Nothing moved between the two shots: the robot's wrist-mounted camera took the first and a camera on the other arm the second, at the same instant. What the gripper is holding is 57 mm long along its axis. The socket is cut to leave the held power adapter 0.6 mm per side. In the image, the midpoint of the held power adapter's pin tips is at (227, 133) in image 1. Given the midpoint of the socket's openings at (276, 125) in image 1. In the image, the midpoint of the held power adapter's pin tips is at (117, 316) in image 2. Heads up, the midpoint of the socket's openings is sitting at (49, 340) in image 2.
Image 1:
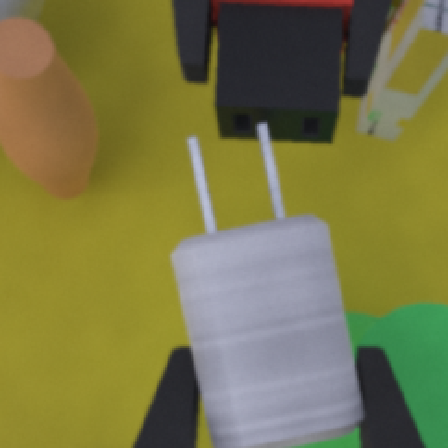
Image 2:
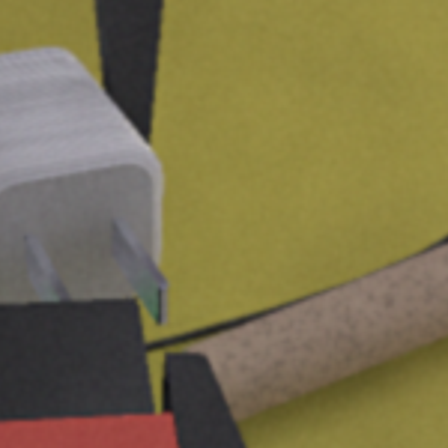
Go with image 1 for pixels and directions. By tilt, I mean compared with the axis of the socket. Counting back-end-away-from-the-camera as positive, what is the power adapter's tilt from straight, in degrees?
10 degrees
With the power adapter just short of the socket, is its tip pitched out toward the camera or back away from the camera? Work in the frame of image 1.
Out toward the camera
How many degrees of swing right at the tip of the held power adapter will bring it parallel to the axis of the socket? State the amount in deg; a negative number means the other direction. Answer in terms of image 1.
14
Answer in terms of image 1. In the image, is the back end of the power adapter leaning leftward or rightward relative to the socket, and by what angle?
Rightward, 14°
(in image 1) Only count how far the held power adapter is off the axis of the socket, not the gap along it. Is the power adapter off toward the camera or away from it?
toward
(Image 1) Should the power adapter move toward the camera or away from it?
away
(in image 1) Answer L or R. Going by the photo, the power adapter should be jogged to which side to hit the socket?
R
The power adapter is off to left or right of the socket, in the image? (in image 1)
Left
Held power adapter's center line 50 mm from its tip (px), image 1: (282, 398)
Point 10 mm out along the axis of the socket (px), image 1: (274, 178)
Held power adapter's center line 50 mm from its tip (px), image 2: (13, 144)
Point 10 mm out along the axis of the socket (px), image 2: (45, 285)
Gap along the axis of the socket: 2 mm
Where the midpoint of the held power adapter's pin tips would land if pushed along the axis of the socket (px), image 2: (119, 330)
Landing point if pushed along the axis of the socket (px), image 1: (228, 120)
